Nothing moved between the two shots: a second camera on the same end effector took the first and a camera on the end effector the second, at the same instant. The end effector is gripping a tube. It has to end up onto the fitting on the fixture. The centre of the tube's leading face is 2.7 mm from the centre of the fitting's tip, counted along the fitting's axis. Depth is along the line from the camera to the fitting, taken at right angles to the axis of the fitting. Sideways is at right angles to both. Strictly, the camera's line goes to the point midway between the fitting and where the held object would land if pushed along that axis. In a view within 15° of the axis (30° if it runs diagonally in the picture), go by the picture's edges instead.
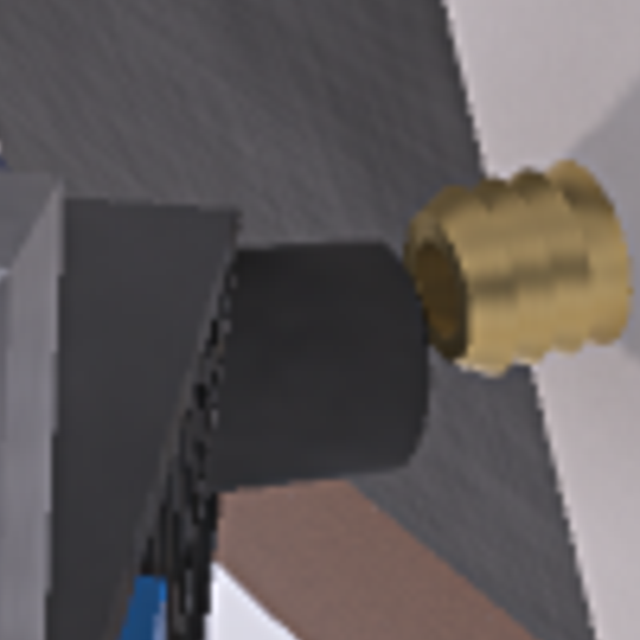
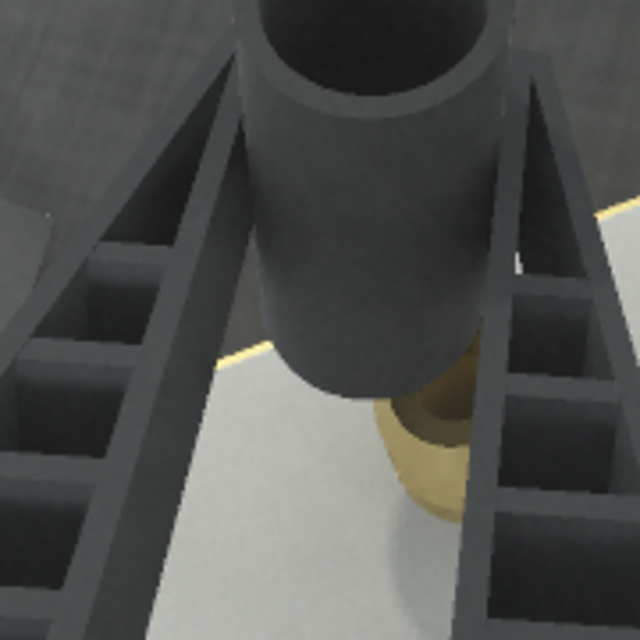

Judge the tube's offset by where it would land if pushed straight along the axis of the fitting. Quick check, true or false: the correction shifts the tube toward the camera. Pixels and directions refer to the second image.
True
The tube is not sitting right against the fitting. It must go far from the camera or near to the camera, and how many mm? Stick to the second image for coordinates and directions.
Near to the camera, by 9.2 mm.
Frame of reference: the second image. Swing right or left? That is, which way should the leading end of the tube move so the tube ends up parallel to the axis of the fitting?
right
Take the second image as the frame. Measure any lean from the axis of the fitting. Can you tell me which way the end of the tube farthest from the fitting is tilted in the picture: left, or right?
Right
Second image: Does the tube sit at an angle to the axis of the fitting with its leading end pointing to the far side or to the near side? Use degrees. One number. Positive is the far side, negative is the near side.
4
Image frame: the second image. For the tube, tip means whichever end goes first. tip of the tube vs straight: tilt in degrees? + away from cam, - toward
+4°
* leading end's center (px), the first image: [381, 354]
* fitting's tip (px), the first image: [436, 288]
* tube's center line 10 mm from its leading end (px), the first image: [271, 364]
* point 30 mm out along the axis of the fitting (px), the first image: [79, 376]
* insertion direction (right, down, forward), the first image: [0.91, -0.18, 0.37]
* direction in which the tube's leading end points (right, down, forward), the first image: [0.91, -0.02, 0.41]
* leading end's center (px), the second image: [375, 290]
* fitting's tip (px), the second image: [458, 375]
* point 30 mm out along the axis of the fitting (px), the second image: [406, 216]
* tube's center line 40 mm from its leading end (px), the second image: [375, 59]
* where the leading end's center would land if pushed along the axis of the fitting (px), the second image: [379, 303]
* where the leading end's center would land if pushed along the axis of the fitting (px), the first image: [409, 347]
